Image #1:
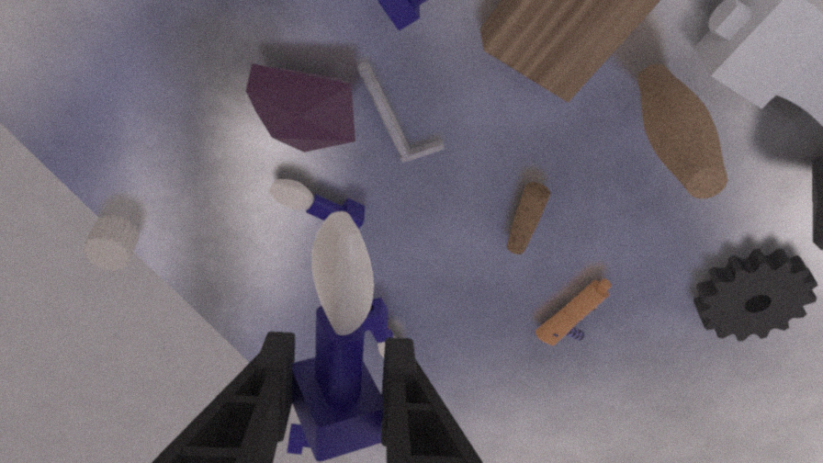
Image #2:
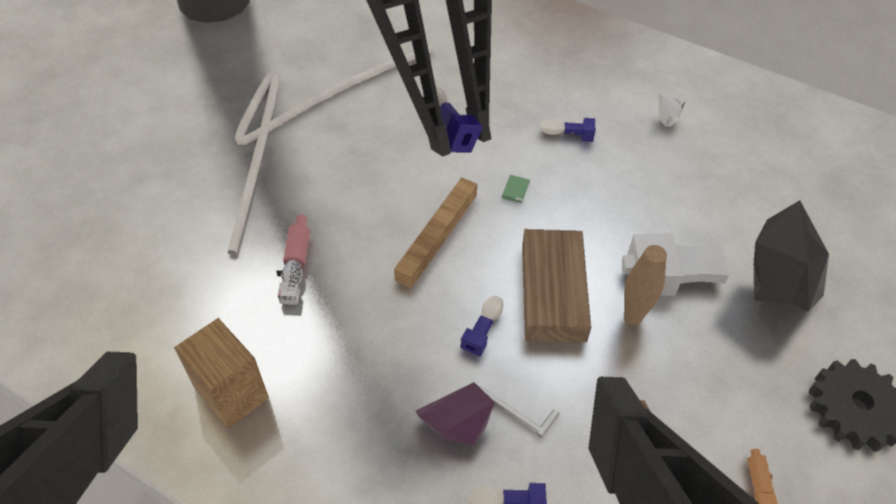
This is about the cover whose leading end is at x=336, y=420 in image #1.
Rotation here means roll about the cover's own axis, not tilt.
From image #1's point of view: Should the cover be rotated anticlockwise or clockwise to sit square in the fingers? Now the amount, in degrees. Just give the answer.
clockwise, 24 deg
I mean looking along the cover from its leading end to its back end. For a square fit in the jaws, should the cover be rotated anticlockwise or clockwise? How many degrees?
anticlockwise, 24 deg
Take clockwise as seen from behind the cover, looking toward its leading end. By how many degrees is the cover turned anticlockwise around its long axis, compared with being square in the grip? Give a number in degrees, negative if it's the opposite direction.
24
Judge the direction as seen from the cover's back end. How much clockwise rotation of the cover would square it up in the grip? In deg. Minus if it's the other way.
24
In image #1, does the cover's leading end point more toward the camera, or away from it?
away
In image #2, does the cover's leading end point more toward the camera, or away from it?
toward
